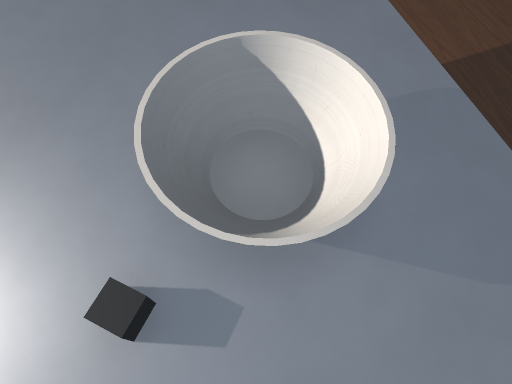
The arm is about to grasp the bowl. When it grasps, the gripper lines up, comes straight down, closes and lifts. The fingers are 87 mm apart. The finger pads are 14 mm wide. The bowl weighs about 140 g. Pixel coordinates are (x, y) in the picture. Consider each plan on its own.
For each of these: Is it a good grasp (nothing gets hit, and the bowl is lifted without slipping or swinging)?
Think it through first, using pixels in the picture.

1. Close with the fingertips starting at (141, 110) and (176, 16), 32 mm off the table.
Way in: clear.
Between the pads: nothing. They close 6 mm to the side of it.
Answer: No

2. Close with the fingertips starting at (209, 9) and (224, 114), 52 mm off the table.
Way in: clear.
The fingers overlap it by 7 mm from their tips.
Width at the pads: 13 mm
Once gripped, the pads press on it about 15° from head-on.
Weight: about 140 g
Center of mass: (262, 154), 66 mm horizontally from the middle of where it's gripped
That's more twist than the pads can resist.
Answer: No
